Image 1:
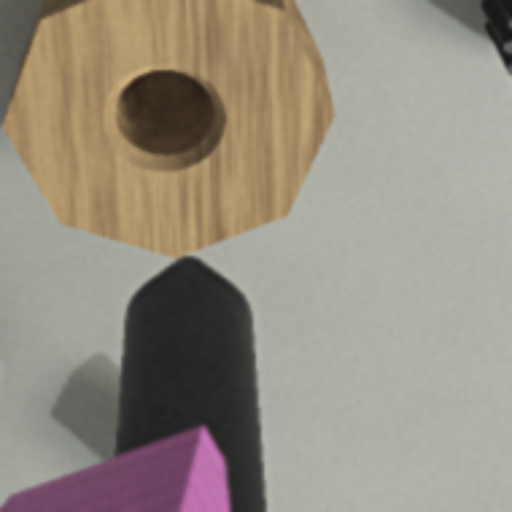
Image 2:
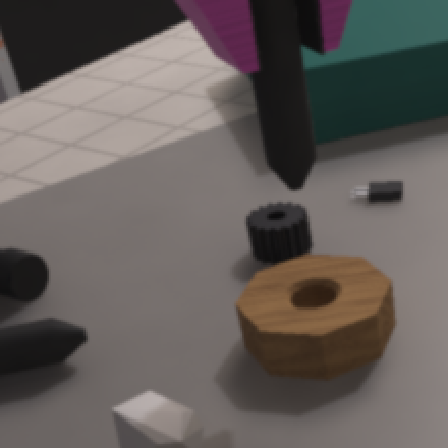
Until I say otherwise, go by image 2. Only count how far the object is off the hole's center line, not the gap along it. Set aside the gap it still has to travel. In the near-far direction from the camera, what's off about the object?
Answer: It's too far from the camera.
